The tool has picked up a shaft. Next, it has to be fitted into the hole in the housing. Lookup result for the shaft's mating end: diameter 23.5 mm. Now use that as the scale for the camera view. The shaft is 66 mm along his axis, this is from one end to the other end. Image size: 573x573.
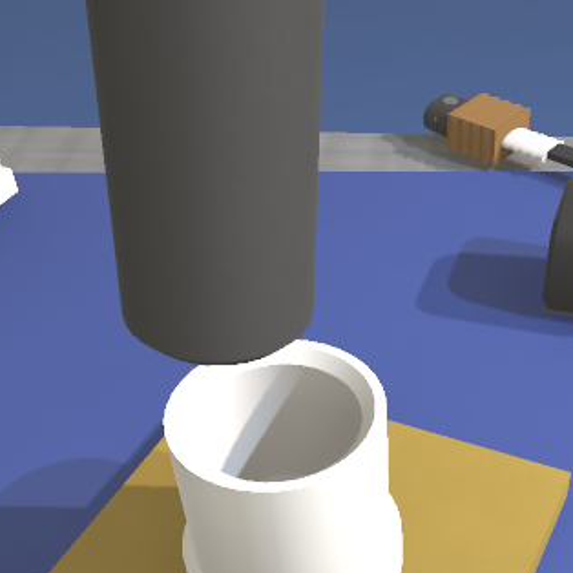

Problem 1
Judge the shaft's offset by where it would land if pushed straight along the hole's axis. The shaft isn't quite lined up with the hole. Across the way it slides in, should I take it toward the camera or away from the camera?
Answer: away
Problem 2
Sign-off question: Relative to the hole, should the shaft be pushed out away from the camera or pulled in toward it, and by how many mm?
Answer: Out away from the camera, 4.6 mm
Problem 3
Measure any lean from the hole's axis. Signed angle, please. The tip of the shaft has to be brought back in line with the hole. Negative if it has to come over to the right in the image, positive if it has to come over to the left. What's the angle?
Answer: -6°
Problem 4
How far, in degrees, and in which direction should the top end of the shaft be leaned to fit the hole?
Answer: 6° to the left
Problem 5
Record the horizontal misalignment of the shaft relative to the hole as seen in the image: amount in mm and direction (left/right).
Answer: 5.5 mm left
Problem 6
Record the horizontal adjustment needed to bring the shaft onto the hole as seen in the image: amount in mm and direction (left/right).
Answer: 5.5 mm right
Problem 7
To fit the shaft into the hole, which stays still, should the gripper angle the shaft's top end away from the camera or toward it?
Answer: Angle the top end 4 degrees toward the camera.
